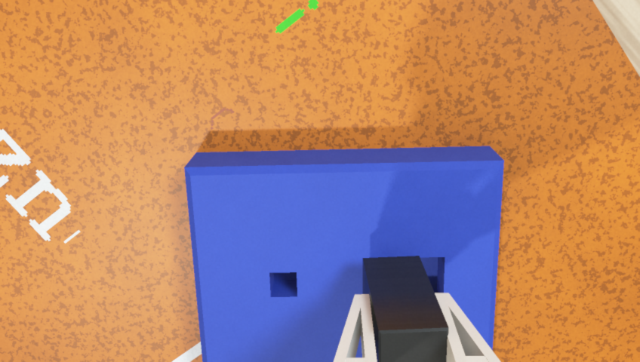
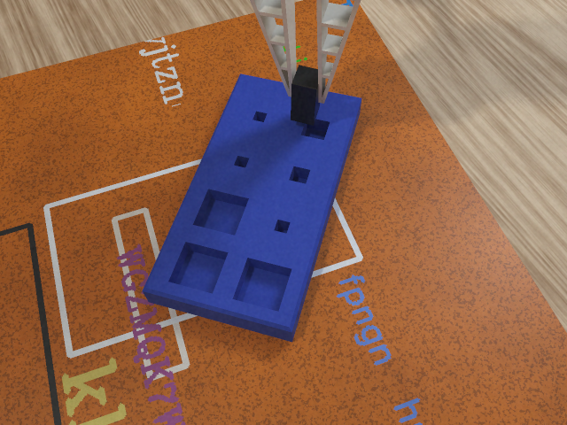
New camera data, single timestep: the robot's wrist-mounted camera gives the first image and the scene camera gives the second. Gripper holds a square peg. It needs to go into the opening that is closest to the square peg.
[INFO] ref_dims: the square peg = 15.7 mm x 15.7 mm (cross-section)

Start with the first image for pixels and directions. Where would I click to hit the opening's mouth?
[416, 282]

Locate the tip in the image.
[390, 281]

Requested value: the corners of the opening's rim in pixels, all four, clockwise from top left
[389, 258], [444, 257], [443, 306], [389, 307]

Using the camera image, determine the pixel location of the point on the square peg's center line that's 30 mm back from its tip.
[408, 342]

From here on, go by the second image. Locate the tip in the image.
[305, 114]

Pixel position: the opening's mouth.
[315, 128]

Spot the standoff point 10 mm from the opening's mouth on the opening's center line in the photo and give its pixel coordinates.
[315, 118]

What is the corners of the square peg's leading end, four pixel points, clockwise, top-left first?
[297, 103], [318, 108], [312, 125], [291, 120]

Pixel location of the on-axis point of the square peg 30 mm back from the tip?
[307, 84]

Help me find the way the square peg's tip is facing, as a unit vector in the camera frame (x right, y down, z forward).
[-0.01, 0.46, 0.89]

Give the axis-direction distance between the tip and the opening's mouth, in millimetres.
7 mm

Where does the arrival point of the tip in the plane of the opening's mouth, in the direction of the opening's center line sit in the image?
[305, 121]

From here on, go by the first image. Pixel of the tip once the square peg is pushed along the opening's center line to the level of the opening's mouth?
[388, 270]

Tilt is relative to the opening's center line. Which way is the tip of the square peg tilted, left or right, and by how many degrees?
Left, 2 degrees

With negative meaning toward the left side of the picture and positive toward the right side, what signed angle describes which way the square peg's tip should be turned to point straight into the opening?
+2°

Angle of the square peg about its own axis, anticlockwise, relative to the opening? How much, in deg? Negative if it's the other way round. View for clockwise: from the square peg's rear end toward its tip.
0

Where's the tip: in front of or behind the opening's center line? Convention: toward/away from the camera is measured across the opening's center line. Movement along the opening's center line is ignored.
In front

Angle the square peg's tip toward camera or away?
away

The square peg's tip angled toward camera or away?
toward

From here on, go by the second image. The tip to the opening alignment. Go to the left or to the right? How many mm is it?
Right, 7 mm

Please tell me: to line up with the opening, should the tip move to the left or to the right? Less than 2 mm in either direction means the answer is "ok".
Right
